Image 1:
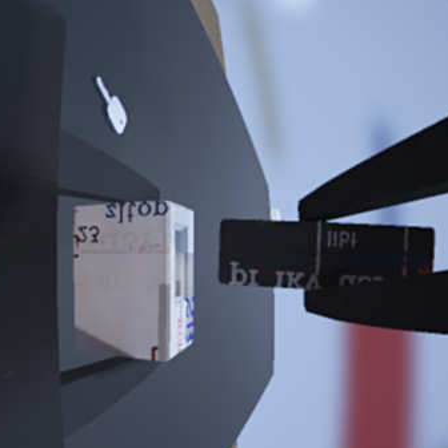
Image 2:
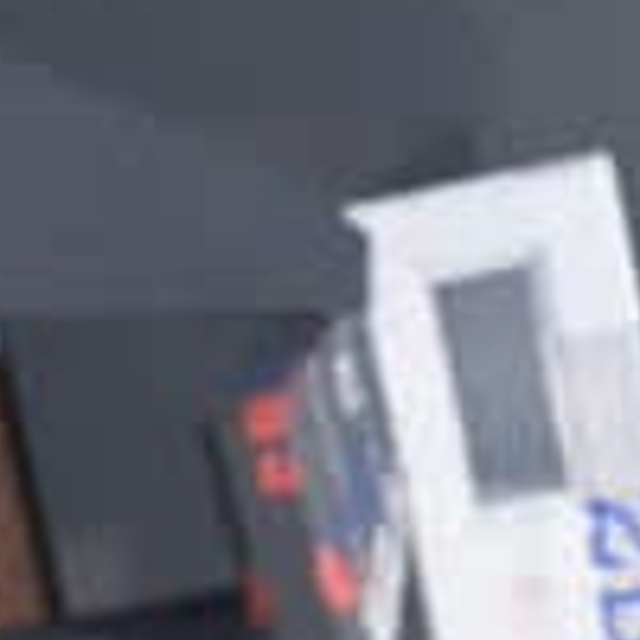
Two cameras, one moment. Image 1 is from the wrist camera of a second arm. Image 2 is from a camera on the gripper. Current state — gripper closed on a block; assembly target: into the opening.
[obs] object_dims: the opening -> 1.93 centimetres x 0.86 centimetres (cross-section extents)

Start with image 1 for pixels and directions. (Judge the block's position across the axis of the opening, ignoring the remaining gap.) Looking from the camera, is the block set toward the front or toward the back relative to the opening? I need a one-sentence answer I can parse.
It is set toward the front.
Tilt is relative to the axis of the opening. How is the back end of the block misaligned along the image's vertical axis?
Tilted down
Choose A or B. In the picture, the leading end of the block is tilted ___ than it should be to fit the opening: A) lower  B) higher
B
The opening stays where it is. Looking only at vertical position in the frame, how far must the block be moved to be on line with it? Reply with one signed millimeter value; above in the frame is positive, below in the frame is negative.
-3 mm
